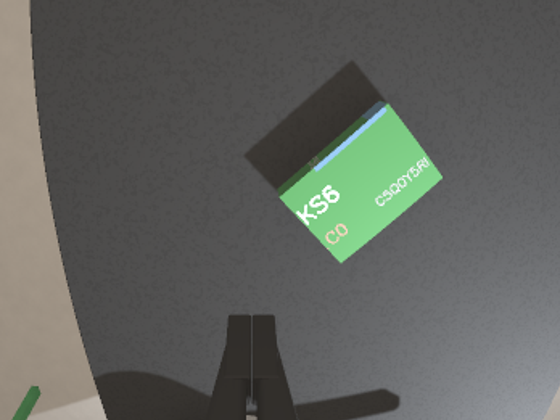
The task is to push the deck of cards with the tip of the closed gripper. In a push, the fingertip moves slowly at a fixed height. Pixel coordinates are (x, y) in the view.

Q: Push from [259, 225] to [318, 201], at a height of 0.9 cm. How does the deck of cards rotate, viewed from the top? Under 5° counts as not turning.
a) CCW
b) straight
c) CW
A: b
